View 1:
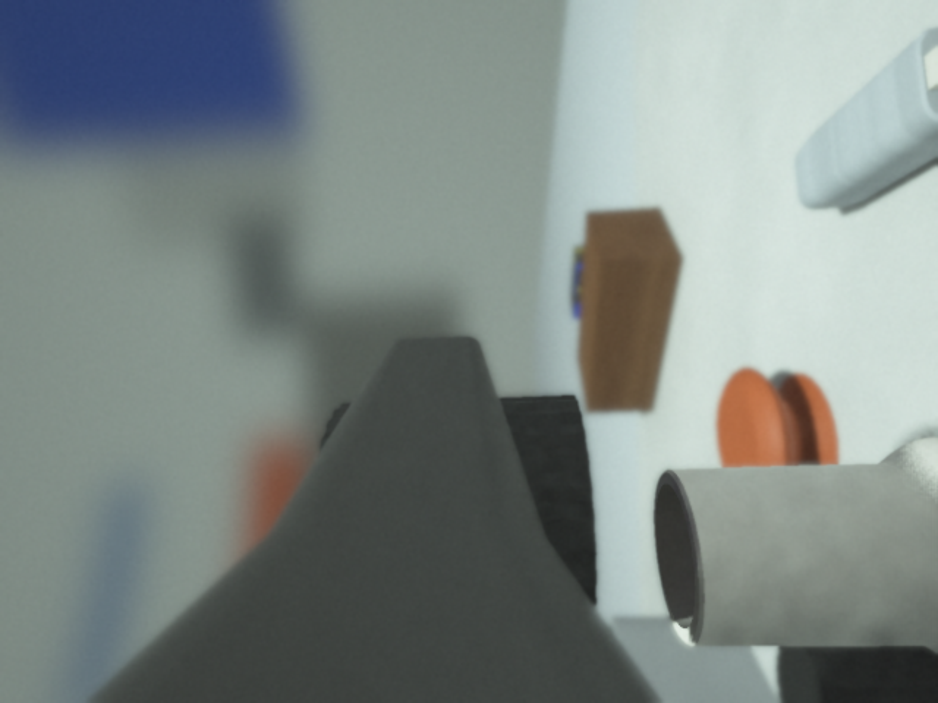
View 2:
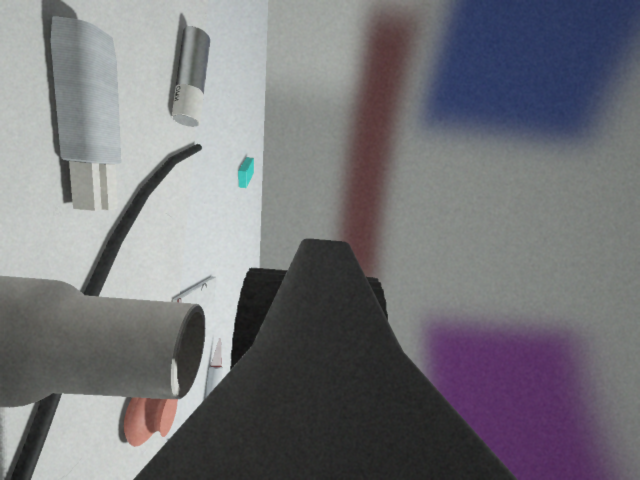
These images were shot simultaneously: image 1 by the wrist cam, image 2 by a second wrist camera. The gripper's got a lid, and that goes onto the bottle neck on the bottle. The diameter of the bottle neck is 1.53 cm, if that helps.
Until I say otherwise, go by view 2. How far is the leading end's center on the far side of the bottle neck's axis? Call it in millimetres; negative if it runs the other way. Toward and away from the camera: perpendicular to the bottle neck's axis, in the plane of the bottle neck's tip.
+2.2

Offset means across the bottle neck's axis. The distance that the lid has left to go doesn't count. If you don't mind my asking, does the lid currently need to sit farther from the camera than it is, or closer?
closer
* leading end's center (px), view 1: (580, 506)
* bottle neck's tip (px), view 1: (673, 553)
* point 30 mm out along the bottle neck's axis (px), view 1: (354, 558)
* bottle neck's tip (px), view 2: (191, 349)
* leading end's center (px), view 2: (244, 328)
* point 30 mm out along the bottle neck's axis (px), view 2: (366, 360)
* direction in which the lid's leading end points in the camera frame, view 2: [-0.99, -0.09, -0.07]
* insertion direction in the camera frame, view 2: [-0.99, -0.09, -0.07]
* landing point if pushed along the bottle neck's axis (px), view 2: (200, 325)
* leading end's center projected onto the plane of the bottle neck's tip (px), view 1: (663, 504)
